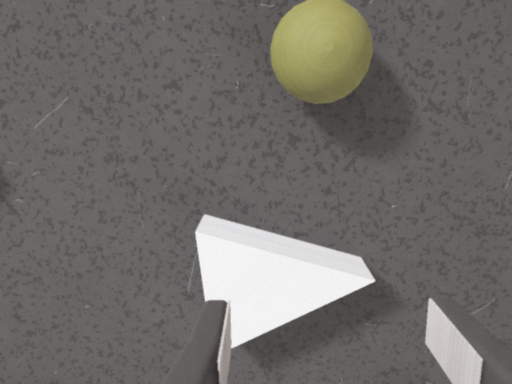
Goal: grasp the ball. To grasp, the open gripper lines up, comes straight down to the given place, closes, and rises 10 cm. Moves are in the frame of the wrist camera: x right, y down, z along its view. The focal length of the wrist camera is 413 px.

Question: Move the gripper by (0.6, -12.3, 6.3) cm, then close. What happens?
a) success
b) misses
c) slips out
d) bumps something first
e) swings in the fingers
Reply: a
